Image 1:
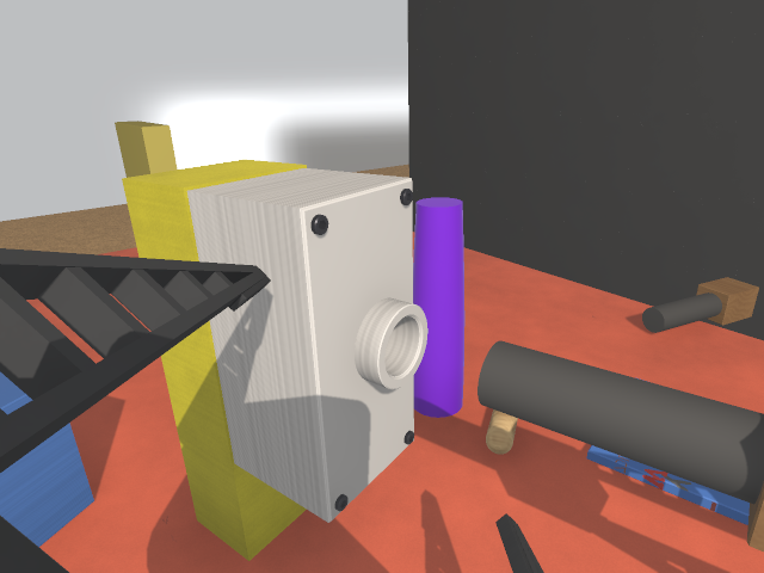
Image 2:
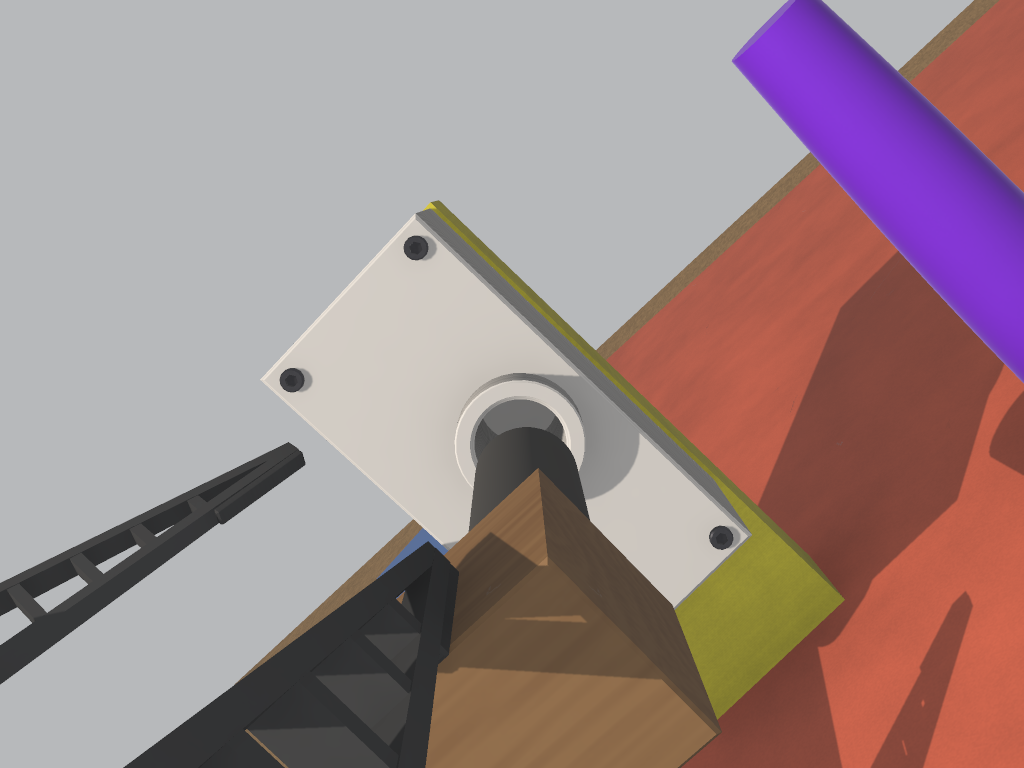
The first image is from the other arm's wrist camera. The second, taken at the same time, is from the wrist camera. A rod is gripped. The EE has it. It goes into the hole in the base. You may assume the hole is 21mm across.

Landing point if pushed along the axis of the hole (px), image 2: (524, 441)
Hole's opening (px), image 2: (520, 445)
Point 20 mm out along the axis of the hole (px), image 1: (457, 364)
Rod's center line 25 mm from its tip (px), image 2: (528, 513)
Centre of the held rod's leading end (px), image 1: (492, 373)
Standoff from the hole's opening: 31.7 mm
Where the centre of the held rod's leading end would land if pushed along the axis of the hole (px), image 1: (407, 345)
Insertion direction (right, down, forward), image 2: [0.00, -0.18, 0.98]
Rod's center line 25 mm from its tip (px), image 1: (576, 399)
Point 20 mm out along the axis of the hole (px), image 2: (521, 467)
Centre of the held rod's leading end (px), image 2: (526, 477)
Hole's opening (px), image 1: (405, 347)
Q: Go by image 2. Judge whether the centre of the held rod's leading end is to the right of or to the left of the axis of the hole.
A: Right
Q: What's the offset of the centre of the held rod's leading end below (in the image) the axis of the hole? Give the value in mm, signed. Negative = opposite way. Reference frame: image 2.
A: -0.9
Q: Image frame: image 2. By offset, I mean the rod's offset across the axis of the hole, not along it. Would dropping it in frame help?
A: Yes
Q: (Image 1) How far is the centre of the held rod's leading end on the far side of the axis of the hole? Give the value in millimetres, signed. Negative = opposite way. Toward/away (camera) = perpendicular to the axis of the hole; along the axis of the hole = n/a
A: +1.1
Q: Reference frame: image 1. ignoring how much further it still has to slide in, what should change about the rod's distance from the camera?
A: make it closer
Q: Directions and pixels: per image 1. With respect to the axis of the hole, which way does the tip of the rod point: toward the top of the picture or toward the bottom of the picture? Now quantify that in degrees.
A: 0 degrees
